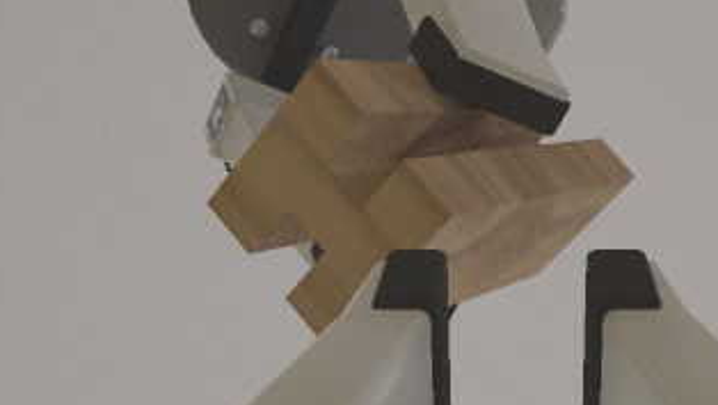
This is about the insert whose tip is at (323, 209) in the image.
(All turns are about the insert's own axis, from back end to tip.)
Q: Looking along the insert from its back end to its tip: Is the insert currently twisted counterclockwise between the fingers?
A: Yes
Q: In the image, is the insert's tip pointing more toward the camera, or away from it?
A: Toward
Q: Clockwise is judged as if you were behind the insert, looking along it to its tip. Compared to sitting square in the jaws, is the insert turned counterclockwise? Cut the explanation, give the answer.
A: Yes
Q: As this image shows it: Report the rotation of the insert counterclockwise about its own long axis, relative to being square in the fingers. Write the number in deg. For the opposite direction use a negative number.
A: -13.7
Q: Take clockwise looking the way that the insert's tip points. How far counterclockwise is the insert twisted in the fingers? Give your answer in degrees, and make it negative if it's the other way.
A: +13.7
